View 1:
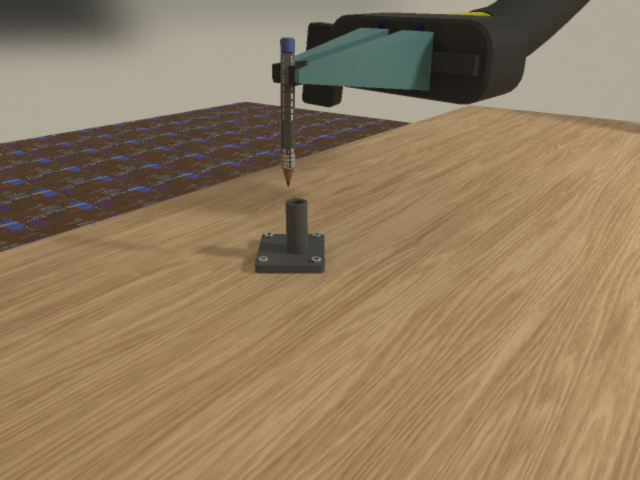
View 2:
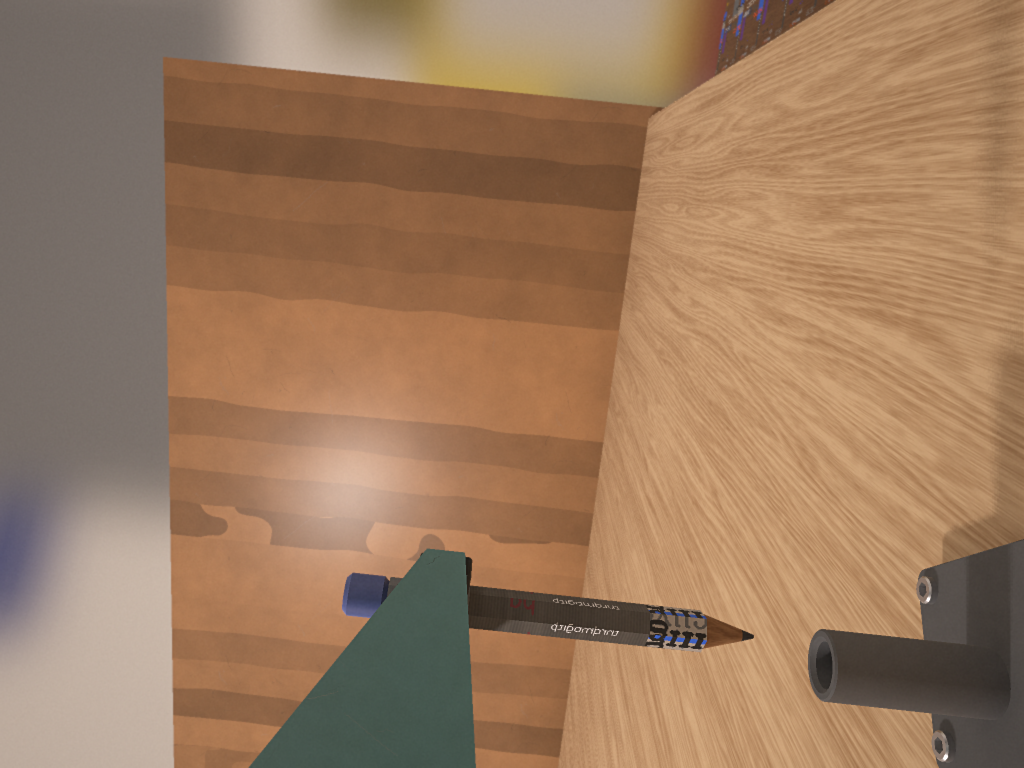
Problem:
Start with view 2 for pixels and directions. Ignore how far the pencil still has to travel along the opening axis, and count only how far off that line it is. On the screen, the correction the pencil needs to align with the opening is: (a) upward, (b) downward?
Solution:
(b) downward

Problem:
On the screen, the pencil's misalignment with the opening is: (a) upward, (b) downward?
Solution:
(a) upward

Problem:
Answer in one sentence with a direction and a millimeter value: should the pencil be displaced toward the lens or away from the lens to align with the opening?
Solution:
It should be displaced 6 mm toward the lens.

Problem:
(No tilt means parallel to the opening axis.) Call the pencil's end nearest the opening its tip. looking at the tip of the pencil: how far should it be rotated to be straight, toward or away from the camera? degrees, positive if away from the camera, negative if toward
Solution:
-5°
